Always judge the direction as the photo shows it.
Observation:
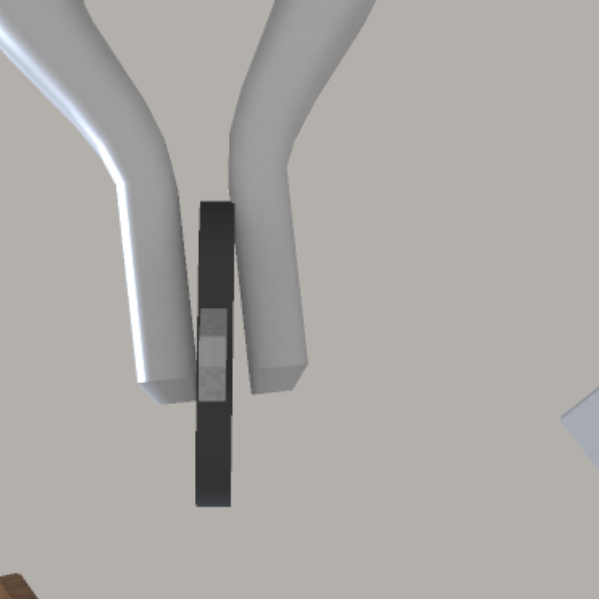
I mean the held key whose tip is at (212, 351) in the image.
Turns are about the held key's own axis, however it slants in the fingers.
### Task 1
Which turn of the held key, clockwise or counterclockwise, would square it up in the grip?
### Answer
counterclockwise
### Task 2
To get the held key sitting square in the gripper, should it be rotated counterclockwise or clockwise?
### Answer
counterclockwise
